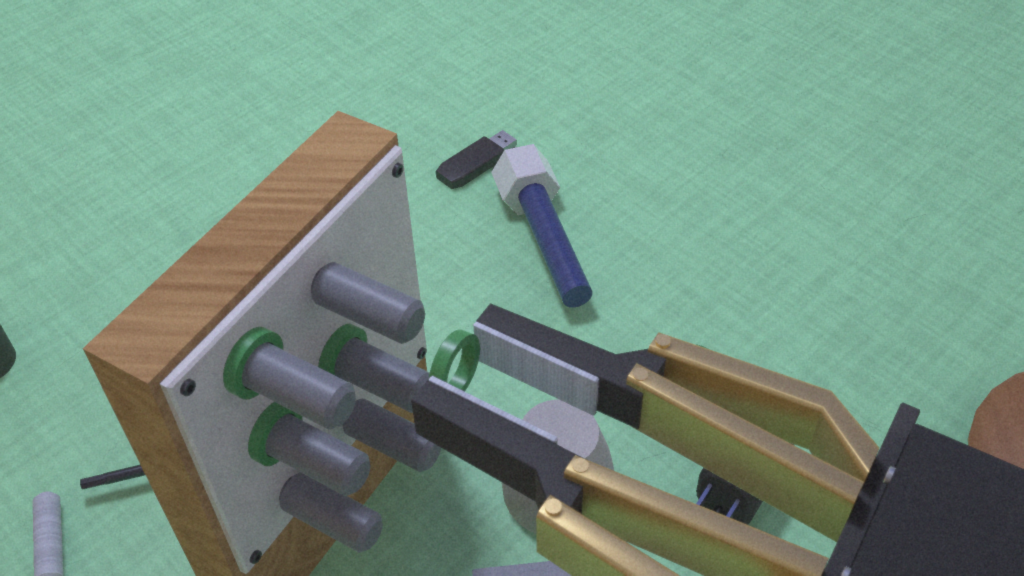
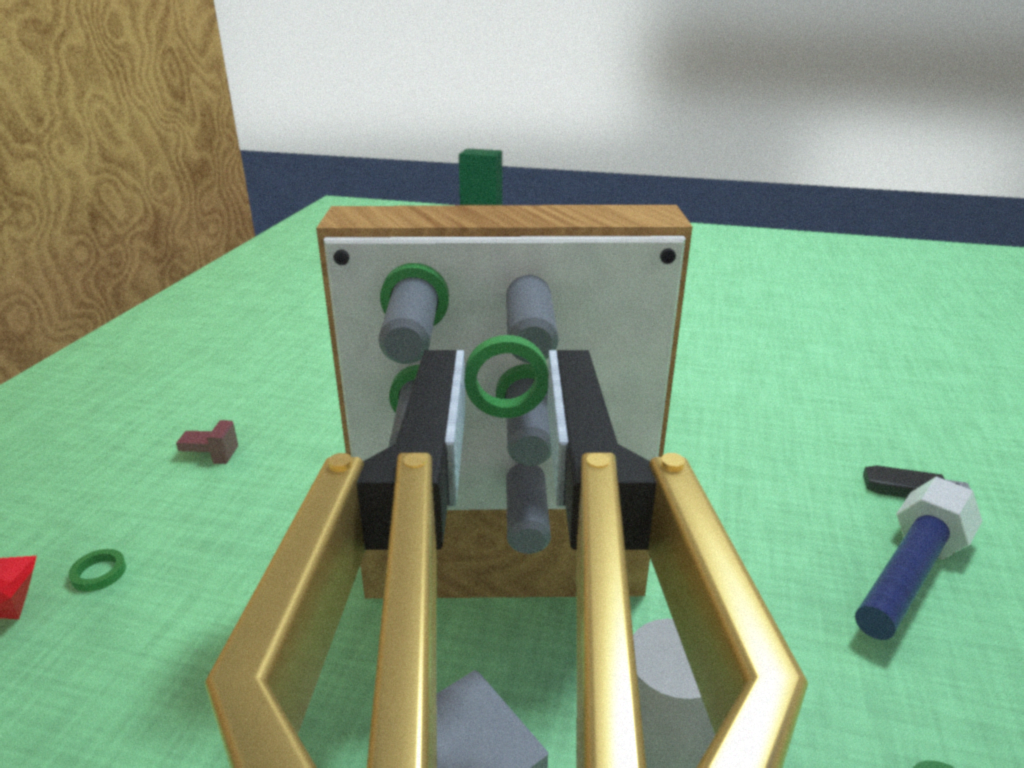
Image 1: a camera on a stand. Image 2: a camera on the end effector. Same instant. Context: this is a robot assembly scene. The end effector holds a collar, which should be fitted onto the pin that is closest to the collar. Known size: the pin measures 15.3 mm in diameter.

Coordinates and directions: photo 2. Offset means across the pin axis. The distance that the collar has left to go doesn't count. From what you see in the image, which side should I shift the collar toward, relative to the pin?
The right
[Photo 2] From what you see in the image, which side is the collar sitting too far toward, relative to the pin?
The left
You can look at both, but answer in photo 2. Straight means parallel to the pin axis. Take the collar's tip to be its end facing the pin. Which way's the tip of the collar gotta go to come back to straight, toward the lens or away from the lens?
Toward
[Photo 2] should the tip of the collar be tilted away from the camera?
no
